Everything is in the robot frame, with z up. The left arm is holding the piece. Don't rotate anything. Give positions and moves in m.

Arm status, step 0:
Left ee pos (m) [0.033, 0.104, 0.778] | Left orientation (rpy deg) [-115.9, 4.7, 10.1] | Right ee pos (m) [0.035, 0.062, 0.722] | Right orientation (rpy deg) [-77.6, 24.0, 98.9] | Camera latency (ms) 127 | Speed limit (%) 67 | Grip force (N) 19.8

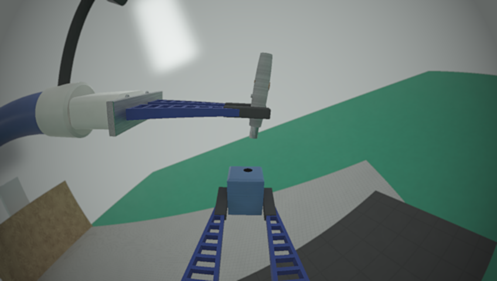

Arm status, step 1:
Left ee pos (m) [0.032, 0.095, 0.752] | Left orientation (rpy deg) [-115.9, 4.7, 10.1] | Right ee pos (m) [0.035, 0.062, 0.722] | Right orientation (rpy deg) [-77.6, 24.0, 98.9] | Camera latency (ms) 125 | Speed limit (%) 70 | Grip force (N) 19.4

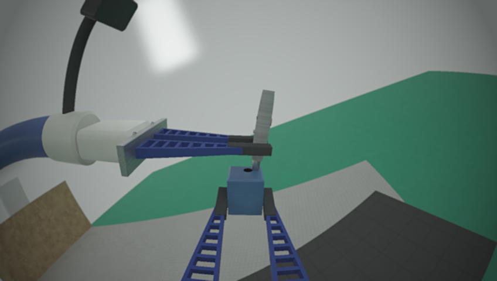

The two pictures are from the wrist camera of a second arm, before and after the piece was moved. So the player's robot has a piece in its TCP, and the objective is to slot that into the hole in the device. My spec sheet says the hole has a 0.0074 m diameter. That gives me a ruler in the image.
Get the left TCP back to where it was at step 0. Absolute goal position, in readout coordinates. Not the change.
[0.033, 0.104, 0.778]
